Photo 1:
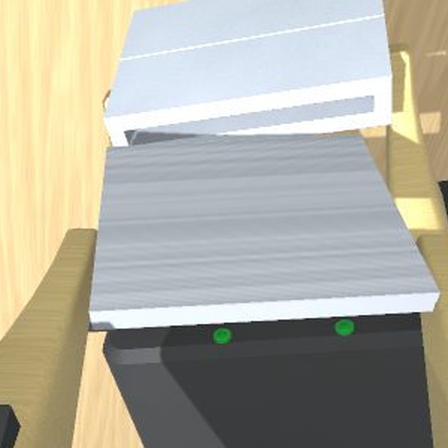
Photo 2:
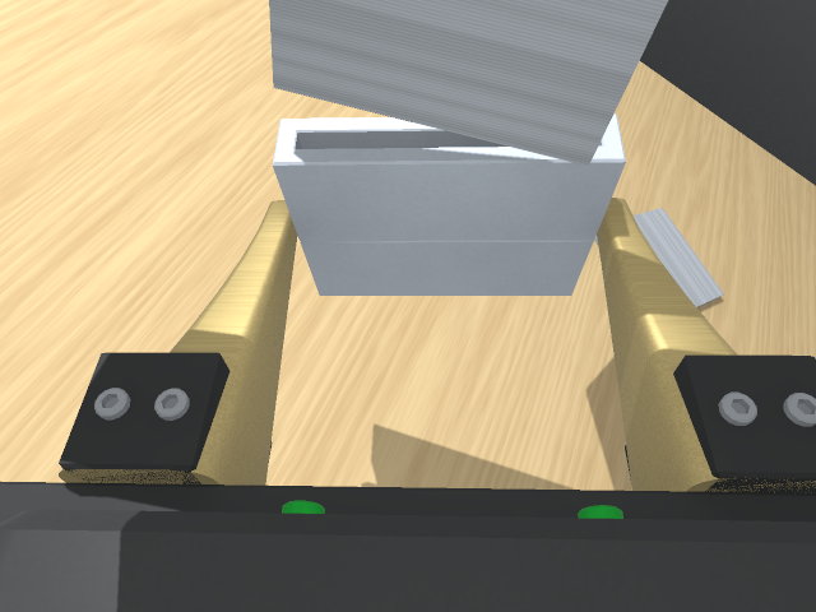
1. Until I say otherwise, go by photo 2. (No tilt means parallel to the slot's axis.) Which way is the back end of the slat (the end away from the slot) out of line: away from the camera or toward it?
Away from the camera
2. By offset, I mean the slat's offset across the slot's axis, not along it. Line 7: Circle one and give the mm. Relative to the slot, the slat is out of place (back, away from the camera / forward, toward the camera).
Forward, toward the camera, 1.8 mm
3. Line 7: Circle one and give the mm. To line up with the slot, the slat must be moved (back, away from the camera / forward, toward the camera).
Back, away from the camera, 1.8 mm
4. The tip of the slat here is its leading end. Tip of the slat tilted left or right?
Left
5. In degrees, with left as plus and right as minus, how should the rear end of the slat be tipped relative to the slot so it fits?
+10°
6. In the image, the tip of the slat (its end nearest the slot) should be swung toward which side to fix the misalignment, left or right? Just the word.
right
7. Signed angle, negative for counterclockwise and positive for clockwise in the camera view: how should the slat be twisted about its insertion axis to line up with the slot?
-11°
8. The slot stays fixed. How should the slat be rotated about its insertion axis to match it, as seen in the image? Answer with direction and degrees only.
counterclockwise 11 degrees
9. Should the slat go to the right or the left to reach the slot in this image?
The right
